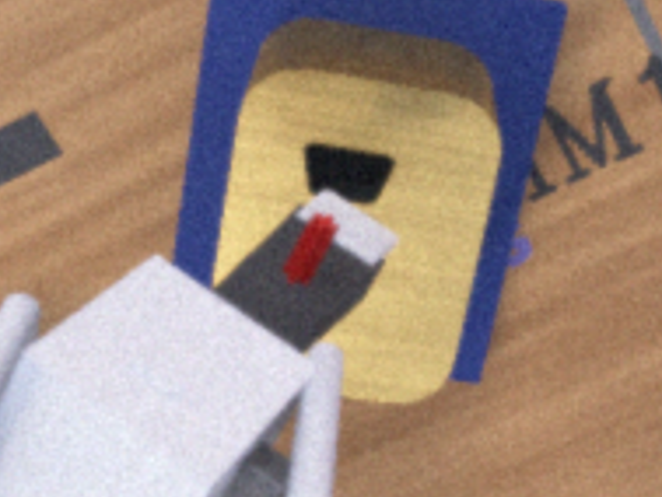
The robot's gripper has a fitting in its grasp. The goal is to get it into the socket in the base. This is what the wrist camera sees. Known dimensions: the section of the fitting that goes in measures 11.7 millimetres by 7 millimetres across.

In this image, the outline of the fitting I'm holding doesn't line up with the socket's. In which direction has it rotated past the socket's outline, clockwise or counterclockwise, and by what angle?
Clockwise, 17°.
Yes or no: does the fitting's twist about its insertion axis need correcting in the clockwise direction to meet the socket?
No
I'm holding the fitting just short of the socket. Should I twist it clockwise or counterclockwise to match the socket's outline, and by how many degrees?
Counterclockwise, 17 degrees.
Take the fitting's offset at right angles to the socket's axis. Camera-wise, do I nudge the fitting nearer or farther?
nearer
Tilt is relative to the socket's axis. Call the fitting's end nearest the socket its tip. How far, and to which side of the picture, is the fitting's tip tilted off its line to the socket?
20° to the right
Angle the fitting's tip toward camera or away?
toward
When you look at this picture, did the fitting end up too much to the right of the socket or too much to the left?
right
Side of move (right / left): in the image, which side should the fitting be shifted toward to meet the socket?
Left
